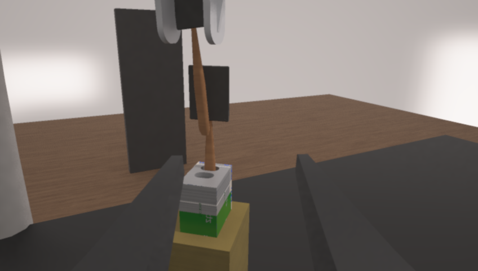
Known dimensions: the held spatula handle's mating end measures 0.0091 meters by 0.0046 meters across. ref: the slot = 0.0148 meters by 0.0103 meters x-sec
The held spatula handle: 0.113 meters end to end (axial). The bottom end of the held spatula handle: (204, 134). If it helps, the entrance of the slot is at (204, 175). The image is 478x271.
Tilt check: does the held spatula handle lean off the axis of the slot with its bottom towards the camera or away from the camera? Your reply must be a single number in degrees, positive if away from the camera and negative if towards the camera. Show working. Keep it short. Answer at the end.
If it were straight, the held spatula handle would be seen about 73° from end-on
It's seen about 75° from end-on
Its back end leans 75 - 73 = 2° away from the camera, so its bottom points towards the camera
Final answer: -2
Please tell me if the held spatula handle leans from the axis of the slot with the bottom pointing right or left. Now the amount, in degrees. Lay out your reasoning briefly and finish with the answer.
Bottom at (204, 134)
50 mm back along its center line: (197, 64)
If it were straight, that would be at (203, 64)
The difference has a component of 6.1 px left
At about 1.48 px/mm, that's 6.1 / 1.48 = 4.1 mm
Its back end leans asin(4.1 / 50) = 5° that way, so its bottom points right
Final answer: Right, 5°
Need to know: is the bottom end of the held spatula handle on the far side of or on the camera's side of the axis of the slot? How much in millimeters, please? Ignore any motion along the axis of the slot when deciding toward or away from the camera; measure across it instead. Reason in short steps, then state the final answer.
Bottom at (204, 134), slot at (204, 175)
Gap along the axis ≈ 30.1 mm
Pushed straight in, it lands at (205, 173)
Its miss has a component of 1.8 px away from the camera
Scale that way ≈ 0.54 px/mm
Offset = 1.8 / 0.54 = 3.3 mm
Final answer: Far side, 3.3 mm
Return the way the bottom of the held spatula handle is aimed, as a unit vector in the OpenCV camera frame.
[0.07, 0.96, 0.28]
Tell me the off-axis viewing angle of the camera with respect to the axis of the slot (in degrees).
66°
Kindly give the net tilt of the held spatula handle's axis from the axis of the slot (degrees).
5°
